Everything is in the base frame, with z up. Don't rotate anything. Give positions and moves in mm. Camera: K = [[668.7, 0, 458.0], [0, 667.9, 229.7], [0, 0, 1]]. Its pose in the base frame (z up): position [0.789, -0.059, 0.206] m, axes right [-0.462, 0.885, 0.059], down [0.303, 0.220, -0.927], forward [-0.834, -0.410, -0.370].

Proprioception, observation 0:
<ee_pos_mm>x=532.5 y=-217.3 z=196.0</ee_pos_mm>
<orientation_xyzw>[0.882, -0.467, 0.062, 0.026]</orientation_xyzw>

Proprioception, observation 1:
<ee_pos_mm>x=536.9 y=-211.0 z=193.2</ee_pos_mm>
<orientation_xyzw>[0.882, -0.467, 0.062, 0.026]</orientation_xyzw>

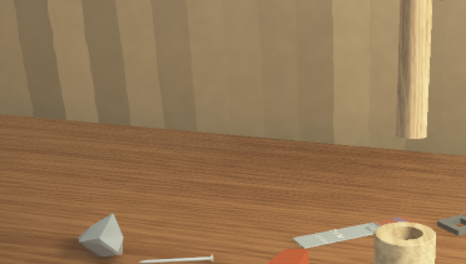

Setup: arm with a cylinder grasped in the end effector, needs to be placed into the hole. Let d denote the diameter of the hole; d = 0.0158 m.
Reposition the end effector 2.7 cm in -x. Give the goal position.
x=509.9 y=-211.0 z=193.2
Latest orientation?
[0.882, -0.467, 0.062, 0.026]
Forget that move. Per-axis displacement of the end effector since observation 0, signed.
x=4.4 y=6.3 z=-2.8
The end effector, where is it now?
x=536.9 y=-211.0 z=193.2
